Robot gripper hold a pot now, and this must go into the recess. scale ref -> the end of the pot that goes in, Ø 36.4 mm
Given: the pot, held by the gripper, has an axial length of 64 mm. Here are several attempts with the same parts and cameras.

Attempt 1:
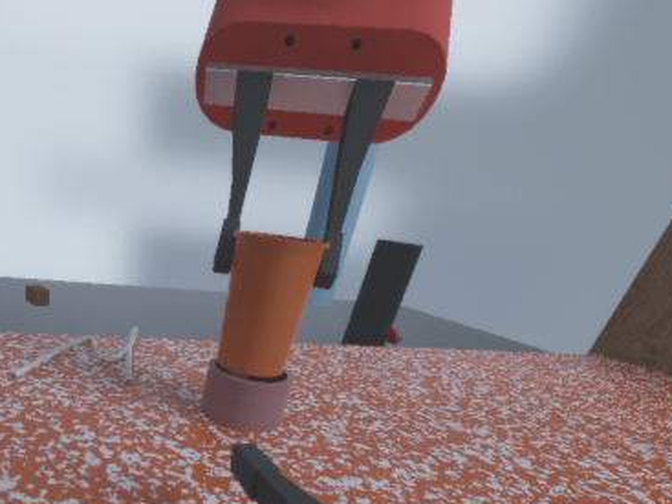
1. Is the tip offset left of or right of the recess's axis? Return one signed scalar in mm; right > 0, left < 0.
-1.4
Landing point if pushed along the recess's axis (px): [248, 370]
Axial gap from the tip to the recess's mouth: 3.1 mm

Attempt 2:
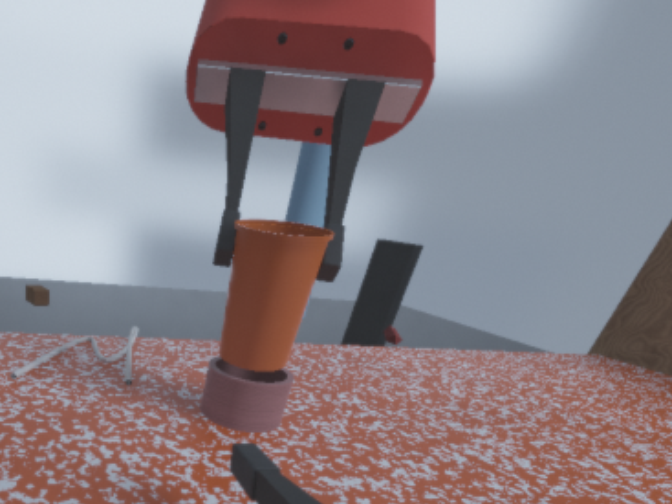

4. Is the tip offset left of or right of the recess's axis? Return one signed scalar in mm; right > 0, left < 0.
-0.9
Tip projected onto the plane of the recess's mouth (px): [249, 370]
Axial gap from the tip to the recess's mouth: 7.7 mm

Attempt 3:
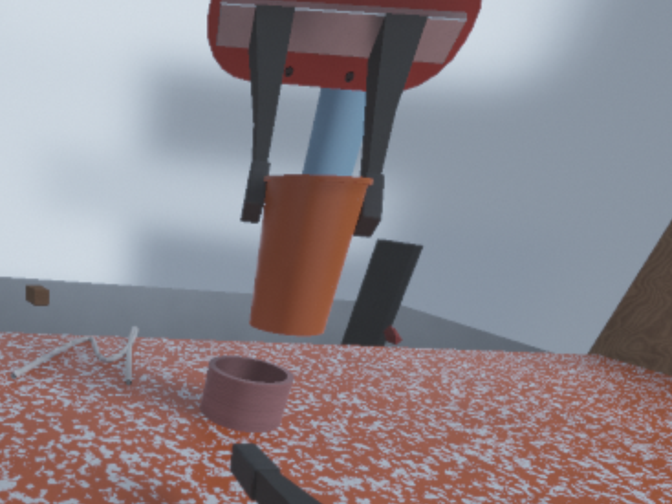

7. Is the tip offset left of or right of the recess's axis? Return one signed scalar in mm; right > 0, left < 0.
11.8
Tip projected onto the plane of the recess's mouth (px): [271, 378]
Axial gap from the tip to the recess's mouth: 27.6 mm

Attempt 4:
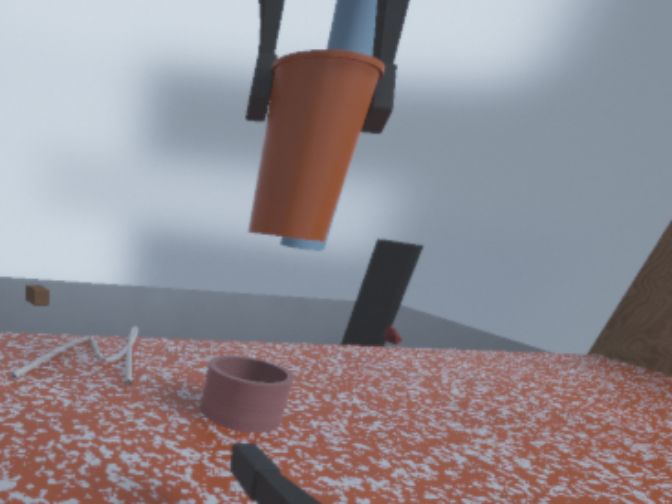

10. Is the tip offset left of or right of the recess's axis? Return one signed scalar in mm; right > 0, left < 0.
0.6
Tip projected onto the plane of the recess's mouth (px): [252, 369]
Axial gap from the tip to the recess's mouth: 66.9 mm

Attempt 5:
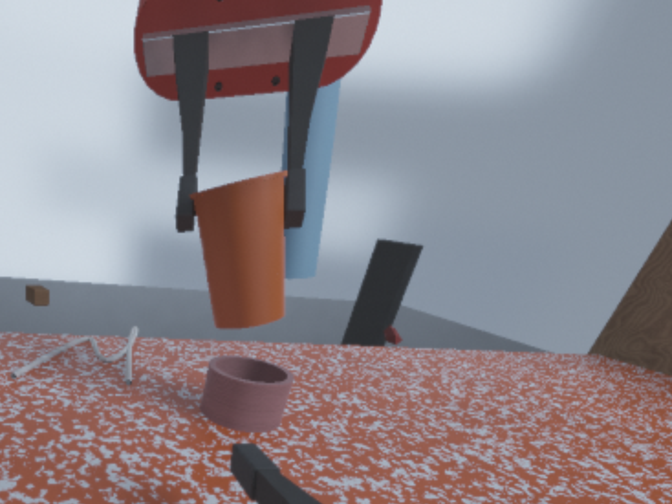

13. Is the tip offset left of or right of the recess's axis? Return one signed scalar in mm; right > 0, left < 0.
-7.3
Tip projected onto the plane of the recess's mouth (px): [238, 366]
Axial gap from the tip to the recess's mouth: 25.9 mm

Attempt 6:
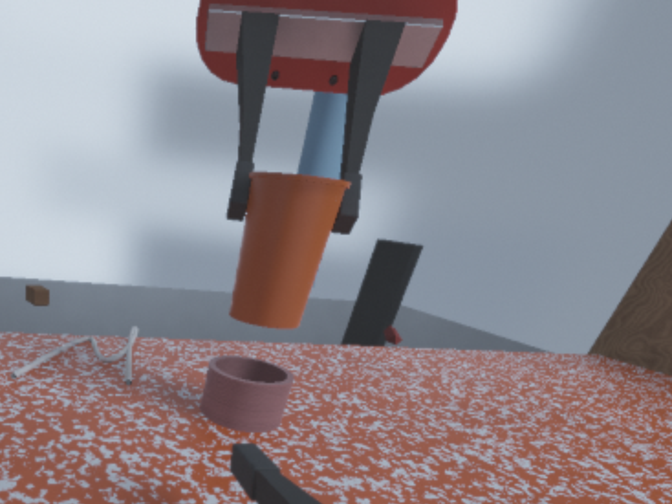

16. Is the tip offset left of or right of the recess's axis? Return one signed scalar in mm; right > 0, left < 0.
0.0
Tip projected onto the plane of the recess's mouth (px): [250, 369]
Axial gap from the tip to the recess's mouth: 27.5 mm

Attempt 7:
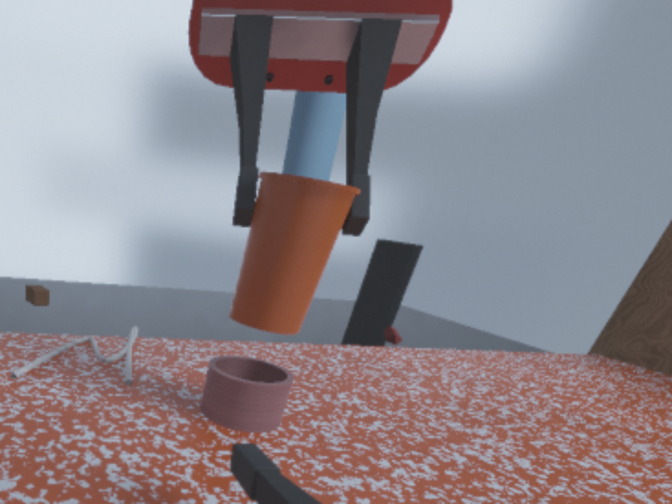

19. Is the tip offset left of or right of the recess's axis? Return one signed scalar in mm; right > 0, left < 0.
0.5
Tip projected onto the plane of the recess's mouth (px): [251, 371]
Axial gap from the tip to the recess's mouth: 26.4 mm
